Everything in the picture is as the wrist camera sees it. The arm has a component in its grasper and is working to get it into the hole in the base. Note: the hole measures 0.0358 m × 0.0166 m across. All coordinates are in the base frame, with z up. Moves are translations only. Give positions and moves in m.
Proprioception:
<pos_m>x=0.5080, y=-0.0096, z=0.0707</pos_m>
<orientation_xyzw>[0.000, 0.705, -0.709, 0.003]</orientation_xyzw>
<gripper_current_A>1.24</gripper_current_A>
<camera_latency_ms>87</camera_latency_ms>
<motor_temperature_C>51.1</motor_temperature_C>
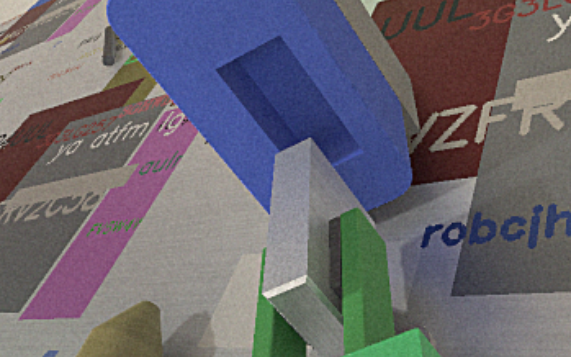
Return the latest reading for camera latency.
87 ms
